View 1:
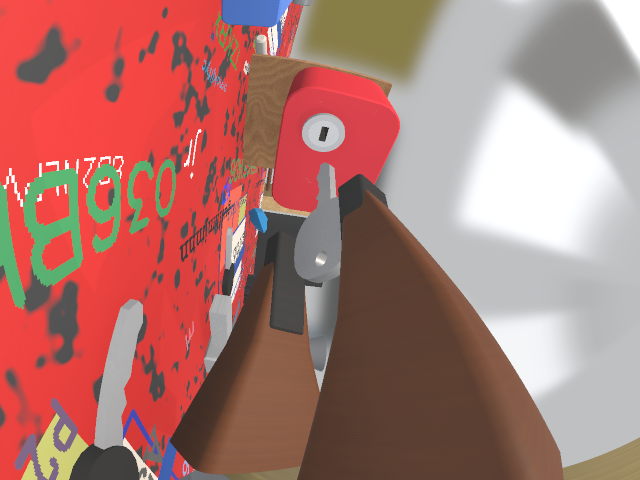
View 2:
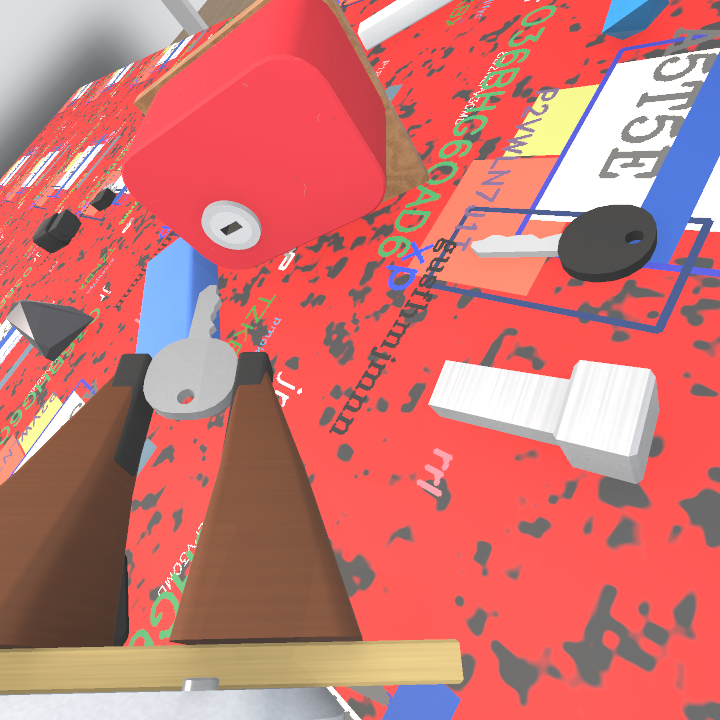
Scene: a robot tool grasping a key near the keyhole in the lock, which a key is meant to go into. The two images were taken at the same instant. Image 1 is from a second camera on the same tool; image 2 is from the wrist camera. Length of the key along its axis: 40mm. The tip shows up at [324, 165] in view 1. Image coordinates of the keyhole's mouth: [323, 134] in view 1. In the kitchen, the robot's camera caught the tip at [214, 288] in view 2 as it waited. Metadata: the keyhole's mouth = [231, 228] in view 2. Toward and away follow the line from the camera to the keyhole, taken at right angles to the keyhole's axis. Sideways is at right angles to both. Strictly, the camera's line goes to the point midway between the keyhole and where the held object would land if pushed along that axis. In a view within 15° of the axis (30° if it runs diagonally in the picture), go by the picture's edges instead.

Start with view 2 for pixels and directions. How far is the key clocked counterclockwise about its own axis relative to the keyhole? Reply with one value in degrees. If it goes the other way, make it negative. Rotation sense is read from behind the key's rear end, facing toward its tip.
-31
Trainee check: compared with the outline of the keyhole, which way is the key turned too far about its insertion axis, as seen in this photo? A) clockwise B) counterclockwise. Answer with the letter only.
A
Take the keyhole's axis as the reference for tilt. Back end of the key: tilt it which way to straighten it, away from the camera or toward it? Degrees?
Away from the camera, 3°
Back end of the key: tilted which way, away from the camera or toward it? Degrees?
Toward the camera, 3°
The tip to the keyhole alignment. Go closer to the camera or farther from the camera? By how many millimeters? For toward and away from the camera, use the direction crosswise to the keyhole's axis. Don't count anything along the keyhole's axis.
0.6 mm closer
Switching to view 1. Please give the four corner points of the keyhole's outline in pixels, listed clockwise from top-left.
[322, 126], [329, 127], [325, 141], [318, 140]
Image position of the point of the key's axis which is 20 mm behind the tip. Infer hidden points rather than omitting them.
[325, 211]
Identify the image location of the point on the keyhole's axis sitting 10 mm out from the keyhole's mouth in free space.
[323, 146]
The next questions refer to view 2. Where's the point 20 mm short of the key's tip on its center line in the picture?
[200, 345]
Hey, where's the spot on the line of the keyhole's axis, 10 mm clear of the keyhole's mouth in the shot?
[225, 251]
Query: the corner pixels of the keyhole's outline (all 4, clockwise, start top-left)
[219, 229], [236, 220], [242, 227], [226, 235]
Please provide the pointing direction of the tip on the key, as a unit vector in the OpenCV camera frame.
[-0.02, -0.82, 0.57]
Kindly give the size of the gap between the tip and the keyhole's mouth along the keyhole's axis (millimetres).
23.7
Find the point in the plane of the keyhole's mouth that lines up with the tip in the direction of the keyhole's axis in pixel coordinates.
[229, 229]
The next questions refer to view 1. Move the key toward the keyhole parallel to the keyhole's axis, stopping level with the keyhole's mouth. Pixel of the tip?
[323, 132]
